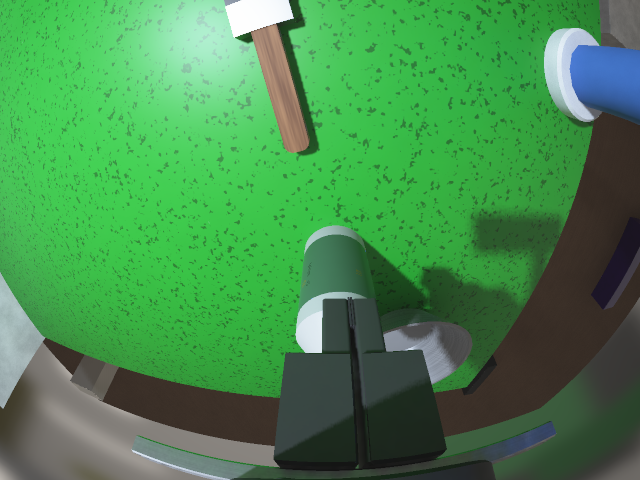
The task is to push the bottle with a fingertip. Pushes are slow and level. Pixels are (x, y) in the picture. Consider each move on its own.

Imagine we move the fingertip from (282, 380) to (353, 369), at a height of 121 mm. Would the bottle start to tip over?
Yes

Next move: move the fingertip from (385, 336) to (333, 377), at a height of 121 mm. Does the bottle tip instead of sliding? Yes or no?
Yes
